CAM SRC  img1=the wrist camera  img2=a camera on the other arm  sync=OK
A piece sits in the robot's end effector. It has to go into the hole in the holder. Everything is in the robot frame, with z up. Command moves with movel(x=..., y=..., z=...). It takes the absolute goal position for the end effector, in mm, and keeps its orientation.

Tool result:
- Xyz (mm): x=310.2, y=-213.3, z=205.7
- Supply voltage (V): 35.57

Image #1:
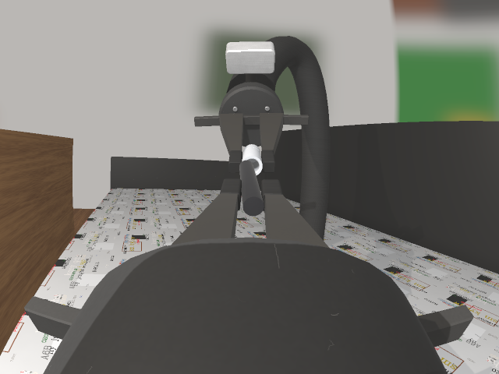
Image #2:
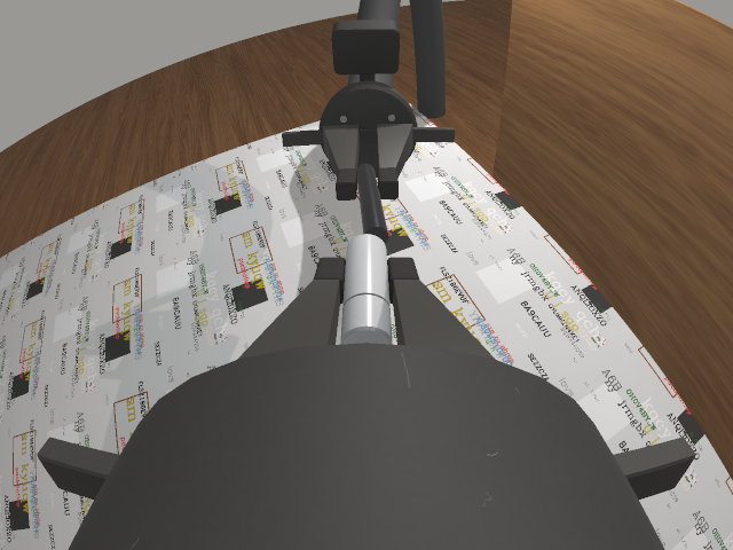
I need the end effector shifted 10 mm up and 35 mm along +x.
movel(x=345.2, y=-213.3, z=215.7)
